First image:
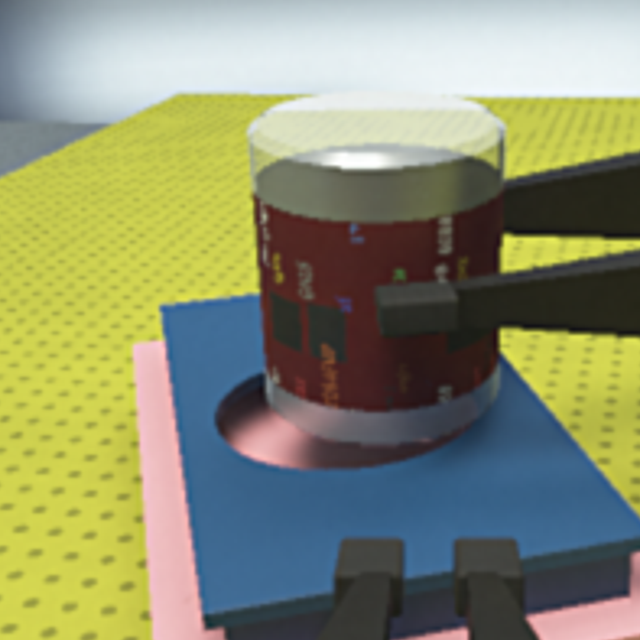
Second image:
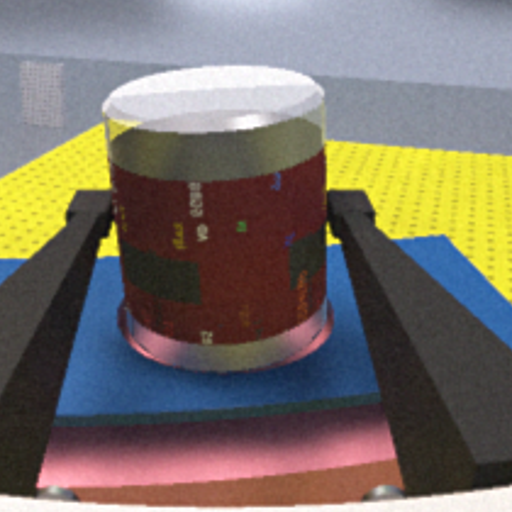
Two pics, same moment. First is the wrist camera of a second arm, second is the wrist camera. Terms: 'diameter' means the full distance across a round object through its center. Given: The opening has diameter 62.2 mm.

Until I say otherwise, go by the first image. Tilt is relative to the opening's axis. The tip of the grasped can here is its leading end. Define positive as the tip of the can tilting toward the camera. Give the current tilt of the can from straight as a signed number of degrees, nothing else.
-3.3
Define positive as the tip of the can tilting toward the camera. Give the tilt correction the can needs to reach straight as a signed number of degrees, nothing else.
3.3
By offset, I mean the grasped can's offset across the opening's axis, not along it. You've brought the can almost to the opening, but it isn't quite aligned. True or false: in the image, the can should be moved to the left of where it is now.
True
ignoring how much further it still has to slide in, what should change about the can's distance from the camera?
make it closer
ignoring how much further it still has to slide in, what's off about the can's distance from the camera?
it's too far
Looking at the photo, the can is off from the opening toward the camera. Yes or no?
No
